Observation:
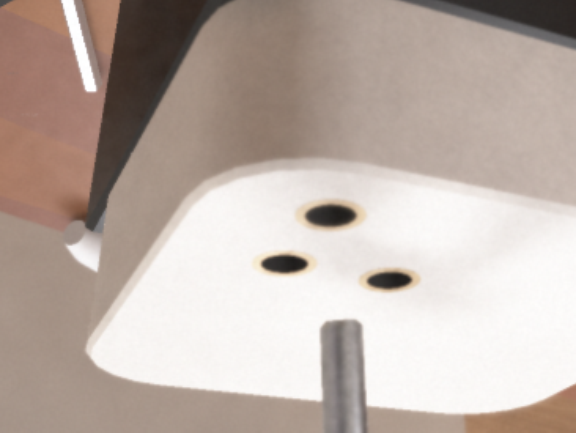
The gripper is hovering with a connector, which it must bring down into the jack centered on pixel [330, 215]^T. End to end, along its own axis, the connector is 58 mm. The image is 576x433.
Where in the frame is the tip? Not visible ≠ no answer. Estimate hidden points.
(341, 319)
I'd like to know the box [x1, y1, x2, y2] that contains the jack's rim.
[304, 203, 356, 226]
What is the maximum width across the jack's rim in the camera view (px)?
52 px
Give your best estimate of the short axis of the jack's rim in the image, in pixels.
23 px
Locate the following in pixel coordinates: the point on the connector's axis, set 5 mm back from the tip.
(343, 377)
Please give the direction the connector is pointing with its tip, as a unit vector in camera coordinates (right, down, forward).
[-0.06, -0.96, 0.28]
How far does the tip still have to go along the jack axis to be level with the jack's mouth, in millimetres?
7.4 mm
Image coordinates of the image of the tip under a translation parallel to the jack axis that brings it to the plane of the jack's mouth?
(340, 244)
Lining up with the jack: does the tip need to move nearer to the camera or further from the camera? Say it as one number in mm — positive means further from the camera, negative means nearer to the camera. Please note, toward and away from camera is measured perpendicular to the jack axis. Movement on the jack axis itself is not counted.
-6.3
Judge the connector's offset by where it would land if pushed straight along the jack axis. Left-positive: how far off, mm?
-0.9 mm
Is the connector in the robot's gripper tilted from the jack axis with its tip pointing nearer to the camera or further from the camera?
nearer
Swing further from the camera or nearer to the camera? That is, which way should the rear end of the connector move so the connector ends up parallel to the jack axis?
nearer
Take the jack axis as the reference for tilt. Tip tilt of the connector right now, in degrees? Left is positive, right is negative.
+2°
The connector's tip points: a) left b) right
a
